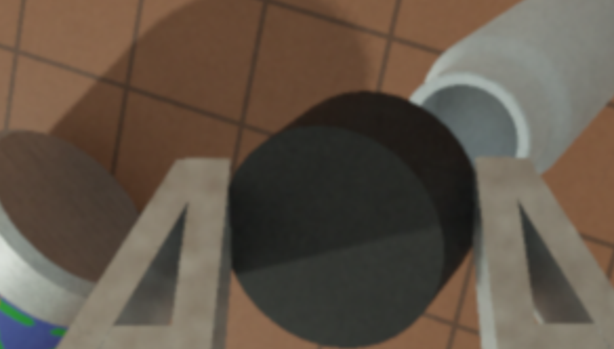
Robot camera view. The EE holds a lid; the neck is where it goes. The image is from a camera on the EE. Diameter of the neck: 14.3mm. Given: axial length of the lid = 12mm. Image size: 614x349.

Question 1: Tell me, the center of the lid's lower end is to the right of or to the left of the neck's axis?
left

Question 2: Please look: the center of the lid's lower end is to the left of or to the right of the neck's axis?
left

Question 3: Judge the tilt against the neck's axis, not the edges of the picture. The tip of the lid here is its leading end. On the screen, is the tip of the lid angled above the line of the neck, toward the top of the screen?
Yes
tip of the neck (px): [463, 138]
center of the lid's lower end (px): [376, 196]
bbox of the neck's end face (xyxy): [399, 71, 530, 203]
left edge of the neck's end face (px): [399, 133]
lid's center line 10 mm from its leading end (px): [337, 232]
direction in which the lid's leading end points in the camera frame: [0.34, -0.32, 0.89]
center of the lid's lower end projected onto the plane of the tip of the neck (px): [448, 135]
